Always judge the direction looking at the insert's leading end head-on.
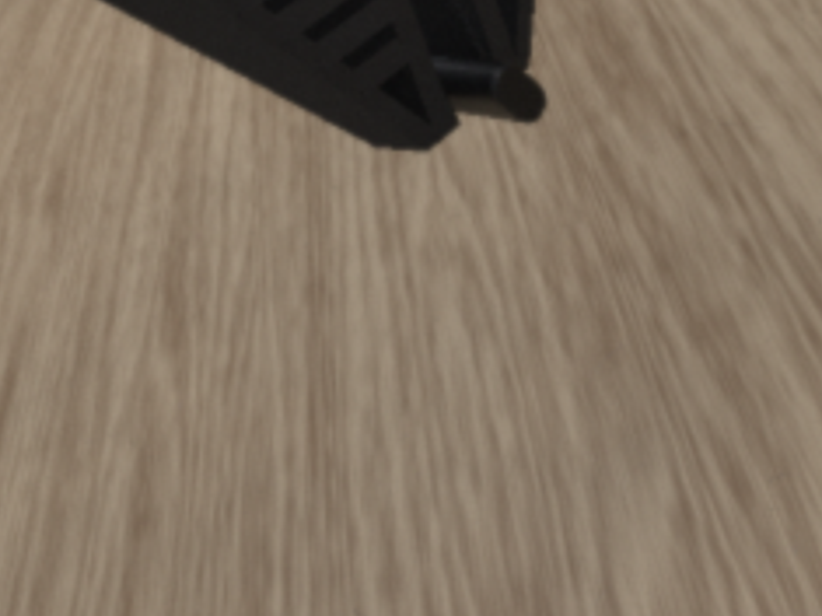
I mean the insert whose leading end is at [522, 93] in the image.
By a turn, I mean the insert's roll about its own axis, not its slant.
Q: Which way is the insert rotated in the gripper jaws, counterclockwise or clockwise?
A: Counterclockwise
